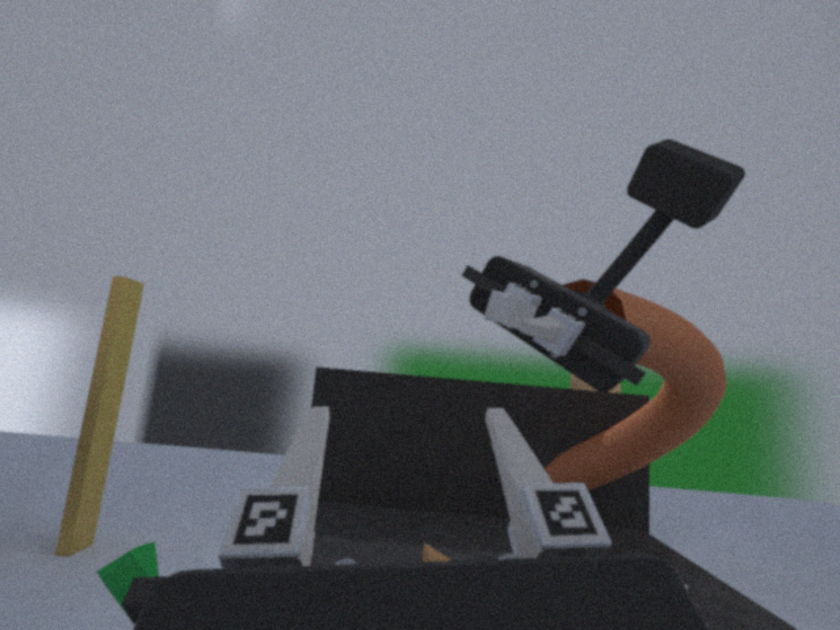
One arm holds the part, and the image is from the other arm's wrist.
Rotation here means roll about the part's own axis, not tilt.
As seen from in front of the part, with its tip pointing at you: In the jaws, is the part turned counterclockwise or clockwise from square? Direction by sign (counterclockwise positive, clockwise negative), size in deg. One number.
+16
